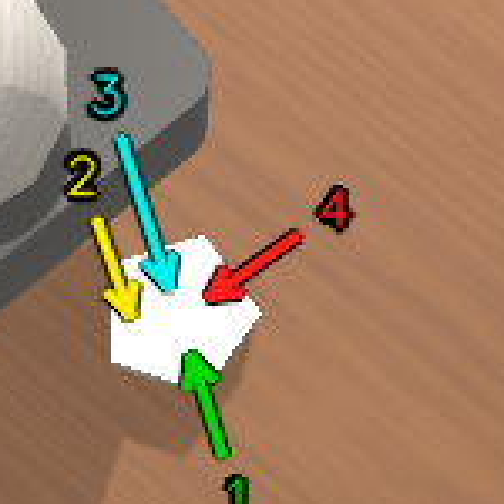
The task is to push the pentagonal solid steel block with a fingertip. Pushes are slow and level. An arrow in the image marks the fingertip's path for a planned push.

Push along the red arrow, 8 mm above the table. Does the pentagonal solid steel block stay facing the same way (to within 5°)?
Yes.
